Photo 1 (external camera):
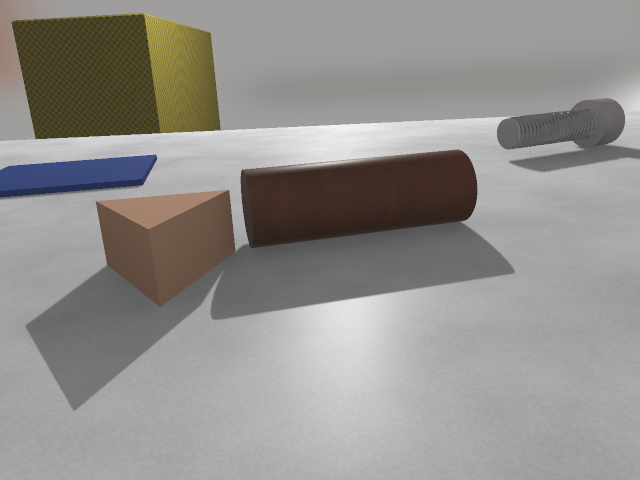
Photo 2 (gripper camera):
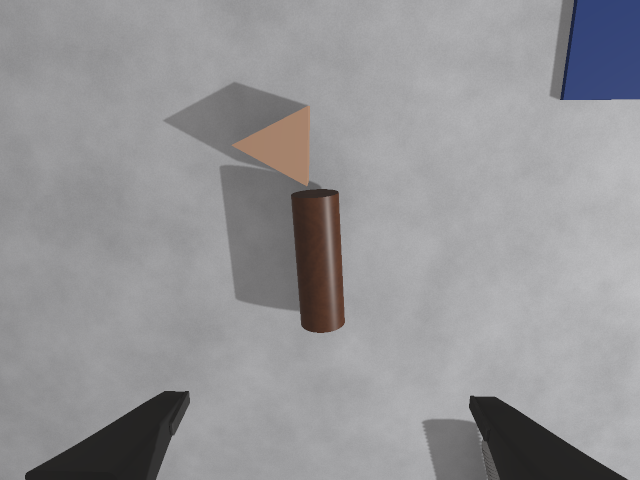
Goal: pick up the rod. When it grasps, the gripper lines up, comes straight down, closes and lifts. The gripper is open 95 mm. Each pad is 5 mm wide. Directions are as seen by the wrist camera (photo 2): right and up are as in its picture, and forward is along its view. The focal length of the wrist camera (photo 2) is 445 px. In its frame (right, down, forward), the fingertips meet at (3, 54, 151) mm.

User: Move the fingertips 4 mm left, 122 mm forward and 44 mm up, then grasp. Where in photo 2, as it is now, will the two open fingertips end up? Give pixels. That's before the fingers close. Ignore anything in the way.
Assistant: (240, 256) and (395, 257)

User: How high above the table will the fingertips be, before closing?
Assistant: 6 mm

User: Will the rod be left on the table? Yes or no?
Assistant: No

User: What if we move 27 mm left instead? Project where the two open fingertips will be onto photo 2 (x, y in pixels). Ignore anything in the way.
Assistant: (110, 396) and (388, 401)

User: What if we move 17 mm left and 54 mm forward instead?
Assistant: (186, 355) and (391, 358)

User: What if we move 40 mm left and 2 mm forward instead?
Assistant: (77, 394) and (351, 399)
